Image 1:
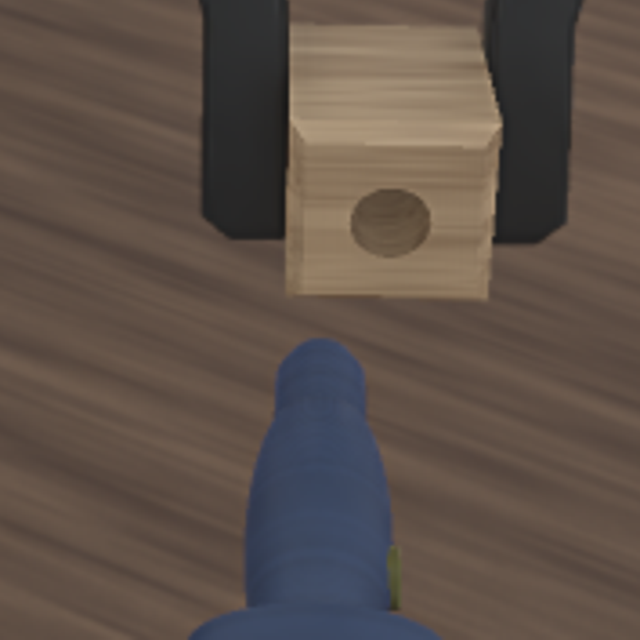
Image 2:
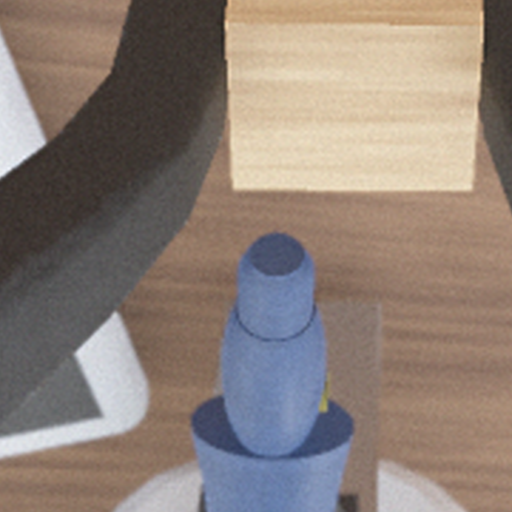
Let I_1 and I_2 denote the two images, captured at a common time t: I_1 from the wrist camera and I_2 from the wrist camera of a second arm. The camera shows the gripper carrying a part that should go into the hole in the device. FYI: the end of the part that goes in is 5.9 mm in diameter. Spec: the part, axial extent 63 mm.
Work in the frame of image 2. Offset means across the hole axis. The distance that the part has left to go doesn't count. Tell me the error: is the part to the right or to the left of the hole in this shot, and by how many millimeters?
To the left, 6 millimeters

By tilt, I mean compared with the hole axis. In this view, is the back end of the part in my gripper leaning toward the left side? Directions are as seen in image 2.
Yes

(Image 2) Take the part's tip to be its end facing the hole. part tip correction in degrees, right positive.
-2
